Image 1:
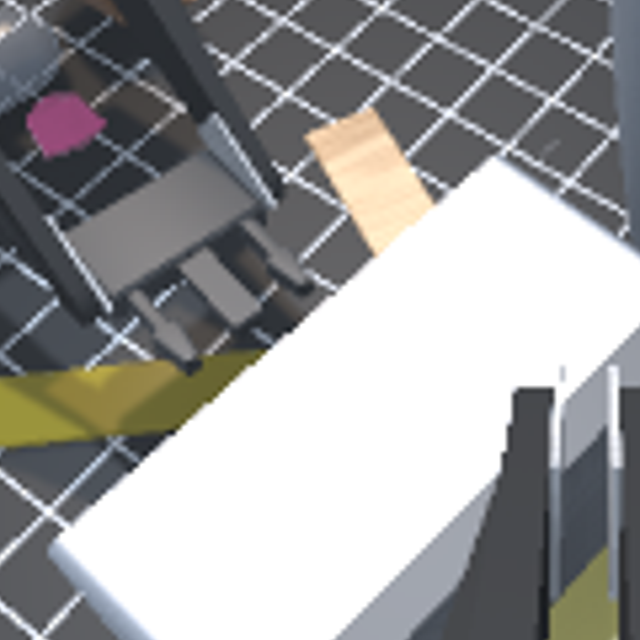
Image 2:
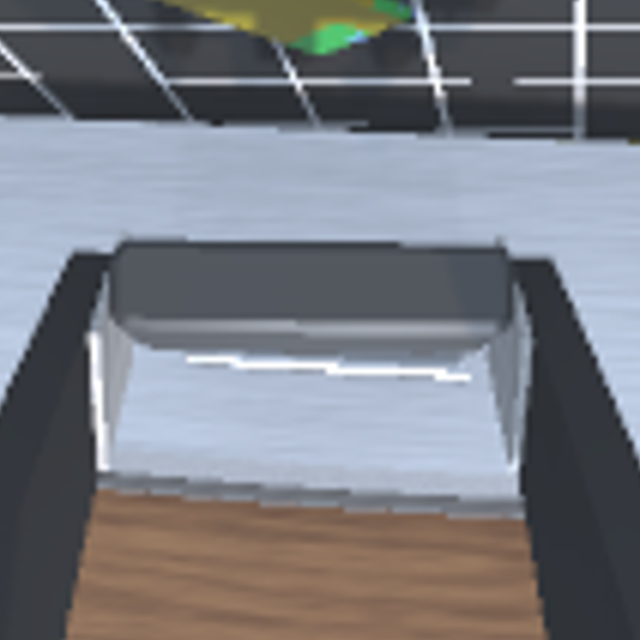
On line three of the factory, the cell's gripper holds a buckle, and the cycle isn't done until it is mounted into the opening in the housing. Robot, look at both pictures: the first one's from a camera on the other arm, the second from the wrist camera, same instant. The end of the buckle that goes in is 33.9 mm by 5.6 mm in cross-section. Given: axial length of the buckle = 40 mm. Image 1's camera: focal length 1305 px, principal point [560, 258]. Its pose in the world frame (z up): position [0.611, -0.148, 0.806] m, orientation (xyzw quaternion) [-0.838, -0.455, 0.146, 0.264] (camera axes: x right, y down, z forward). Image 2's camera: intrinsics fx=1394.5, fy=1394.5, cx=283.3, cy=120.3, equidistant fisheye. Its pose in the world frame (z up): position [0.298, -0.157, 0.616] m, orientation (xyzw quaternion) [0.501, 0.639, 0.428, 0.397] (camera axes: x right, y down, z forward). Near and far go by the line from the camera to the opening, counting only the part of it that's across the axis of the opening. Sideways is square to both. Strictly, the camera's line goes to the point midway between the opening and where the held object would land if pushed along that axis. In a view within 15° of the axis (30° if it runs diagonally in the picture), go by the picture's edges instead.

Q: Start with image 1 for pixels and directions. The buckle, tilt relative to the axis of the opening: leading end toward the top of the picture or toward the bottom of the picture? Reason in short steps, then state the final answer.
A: Leading end at [251, 326]
30 mm back along its center line: [163, 232]
If it were straight, that would be at [155, 245]
The difference has a component of 16.1 px toward the top of the picture
At about 4.94 px/mm, that's 16.1 / 4.94 = 3.3 mm
Its rear end leans asin(3.3 / 30) = 6° that way, so its leading end points toward the bottom of the picture
So: Down
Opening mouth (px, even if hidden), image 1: [296, 358]
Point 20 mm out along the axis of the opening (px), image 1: [229, 302]
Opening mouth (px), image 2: [327, 335]
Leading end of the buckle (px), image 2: [309, 332]
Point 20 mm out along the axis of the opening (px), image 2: [315, 305]
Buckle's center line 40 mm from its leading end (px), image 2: [312, 286]
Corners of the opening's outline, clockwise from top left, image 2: [197, 304], [463, 319], [460, 366], [192, 351]
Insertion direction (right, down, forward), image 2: [0.10, 0.33, 0.94]
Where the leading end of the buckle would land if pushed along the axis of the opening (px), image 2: [316, 348]
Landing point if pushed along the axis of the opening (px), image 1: [290, 358]
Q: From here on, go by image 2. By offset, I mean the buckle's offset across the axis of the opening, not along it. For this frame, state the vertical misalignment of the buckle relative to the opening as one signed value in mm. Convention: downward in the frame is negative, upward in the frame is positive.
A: -1.6 mm
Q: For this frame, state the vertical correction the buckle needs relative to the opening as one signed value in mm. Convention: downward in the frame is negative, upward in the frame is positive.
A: +1.6 mm
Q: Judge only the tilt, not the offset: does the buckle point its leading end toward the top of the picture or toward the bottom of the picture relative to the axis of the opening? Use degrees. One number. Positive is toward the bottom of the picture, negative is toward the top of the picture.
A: -4
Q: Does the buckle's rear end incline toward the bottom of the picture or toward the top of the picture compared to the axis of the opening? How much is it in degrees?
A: Down, 4°
